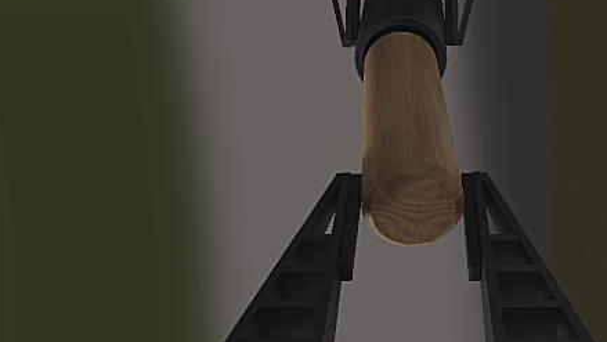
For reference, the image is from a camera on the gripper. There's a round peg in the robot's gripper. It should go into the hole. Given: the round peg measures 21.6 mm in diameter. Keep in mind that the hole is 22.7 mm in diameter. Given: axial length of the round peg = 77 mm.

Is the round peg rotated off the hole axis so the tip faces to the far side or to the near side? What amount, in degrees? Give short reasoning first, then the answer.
Tip at (400, 63)
50 mm back along its center line: (407, 146)
If it were straight, that would be at (395, 153)
The difference has a component of 7.8 px to the near side
At about 3.55 px/mm, that's 7.8 / 3.55 = 2.2 mm
Its tail end leans asin(2.2 / 50) = 3° that way, so its tip points to the far side
So: Far side, 3 degrees

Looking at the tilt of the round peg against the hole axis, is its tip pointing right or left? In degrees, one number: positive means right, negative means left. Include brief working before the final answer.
Tip at (400, 63)
50 mm back along its center line: (407, 146)
If it were straight, that would be at (395, 153)
The difference has a component of 11.6 px right
At about 4.18 px/mm, that's 11.6 / 4.18 = 2.8 mm
Its tail end leans asin(2.8 / 50) = 3° that way, so its tip points left
So: -3

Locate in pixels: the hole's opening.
(400, 60)

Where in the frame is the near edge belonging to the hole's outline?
(402, 25)

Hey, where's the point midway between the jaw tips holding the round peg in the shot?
(411, 180)

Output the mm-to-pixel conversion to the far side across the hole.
3.1

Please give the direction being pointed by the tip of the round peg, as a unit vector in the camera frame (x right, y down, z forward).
[-0.02, -0.53, 0.85]

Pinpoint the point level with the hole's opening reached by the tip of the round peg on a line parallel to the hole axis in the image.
(400, 60)
